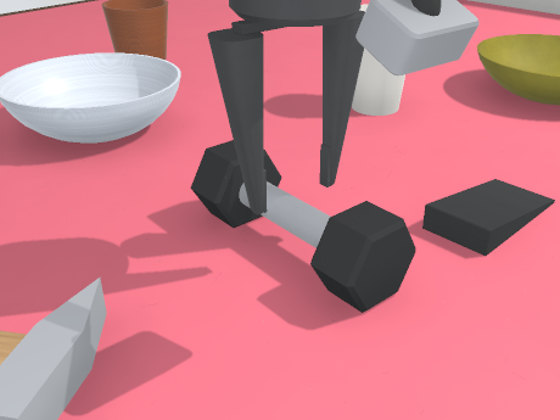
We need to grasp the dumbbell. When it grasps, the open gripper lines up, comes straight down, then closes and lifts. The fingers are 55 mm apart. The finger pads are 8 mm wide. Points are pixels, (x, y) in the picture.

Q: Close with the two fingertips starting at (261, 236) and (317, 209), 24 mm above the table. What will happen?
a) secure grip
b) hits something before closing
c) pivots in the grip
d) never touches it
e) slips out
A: a
